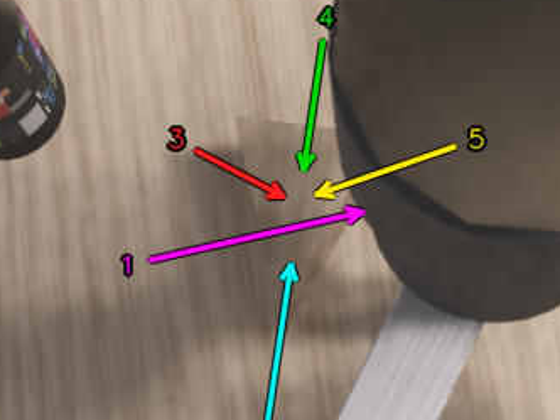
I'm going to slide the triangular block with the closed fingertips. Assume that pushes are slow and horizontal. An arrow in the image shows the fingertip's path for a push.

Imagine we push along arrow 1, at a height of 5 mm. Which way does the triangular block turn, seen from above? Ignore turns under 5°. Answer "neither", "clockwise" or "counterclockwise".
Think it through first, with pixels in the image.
The push goes from [151, 260] to [361, 212].
In the image, it goes mostly right.
The center of mass is at [300, 200]. Projected to the push's height, it's at [302, 208].
The push's line passes below the center of mass.
Pushing right, below the center of mass, turns it counterclockwise.
Answer: counterclockwise
